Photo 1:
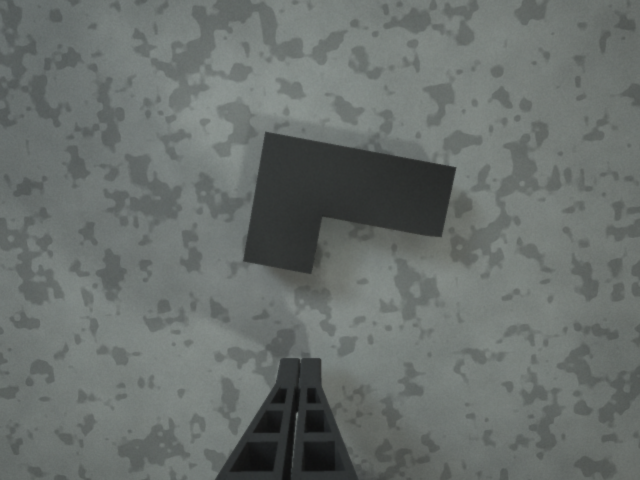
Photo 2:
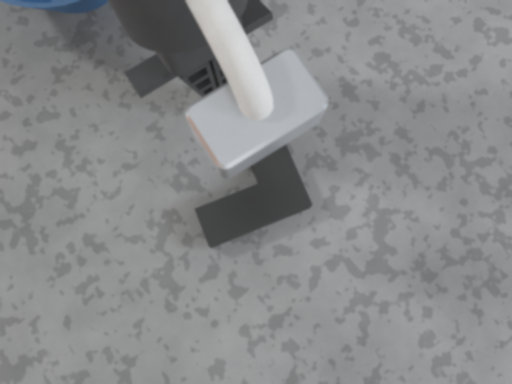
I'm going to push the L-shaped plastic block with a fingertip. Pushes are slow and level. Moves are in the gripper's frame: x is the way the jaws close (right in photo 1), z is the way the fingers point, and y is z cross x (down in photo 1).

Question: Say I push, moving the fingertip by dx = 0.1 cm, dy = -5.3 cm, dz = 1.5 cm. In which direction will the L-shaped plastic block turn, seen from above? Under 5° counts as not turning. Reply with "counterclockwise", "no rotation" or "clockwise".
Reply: clockwise
